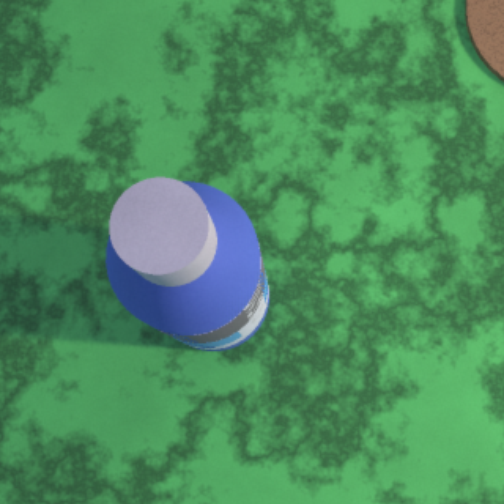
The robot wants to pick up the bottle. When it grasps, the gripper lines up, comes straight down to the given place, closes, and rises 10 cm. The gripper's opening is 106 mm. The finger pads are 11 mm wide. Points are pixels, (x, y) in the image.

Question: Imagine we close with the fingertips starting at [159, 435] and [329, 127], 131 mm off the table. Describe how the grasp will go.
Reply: The fingers miss it, and close on air.
